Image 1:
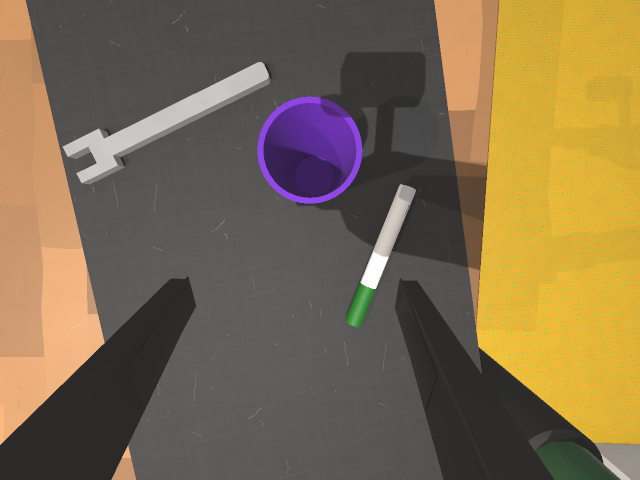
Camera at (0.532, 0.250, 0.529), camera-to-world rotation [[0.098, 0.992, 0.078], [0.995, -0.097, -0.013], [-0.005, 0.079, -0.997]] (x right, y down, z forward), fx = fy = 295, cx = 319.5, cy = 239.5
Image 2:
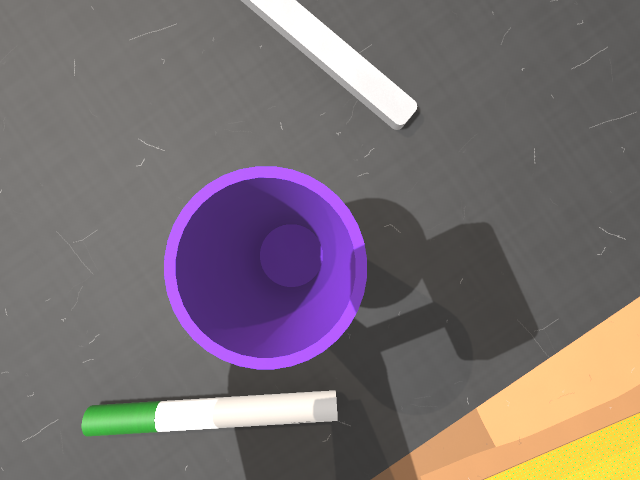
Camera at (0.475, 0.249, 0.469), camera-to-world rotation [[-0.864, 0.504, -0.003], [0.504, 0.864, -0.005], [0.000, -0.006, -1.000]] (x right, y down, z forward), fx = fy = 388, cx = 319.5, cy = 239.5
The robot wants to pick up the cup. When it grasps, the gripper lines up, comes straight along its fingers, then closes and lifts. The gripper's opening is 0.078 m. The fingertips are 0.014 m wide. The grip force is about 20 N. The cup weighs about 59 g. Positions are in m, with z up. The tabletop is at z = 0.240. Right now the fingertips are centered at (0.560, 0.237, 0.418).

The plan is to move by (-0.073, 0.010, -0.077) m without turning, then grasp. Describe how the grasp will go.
It's held firmly, and lifts cleanly.

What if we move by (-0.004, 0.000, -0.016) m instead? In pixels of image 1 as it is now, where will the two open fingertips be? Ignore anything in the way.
(207, 274) and (387, 275)

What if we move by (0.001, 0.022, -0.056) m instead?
(274, 265) and (411, 266)

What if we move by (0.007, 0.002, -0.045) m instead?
(234, 283) and (380, 284)

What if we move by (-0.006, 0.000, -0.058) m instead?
(234, 256) and (370, 257)
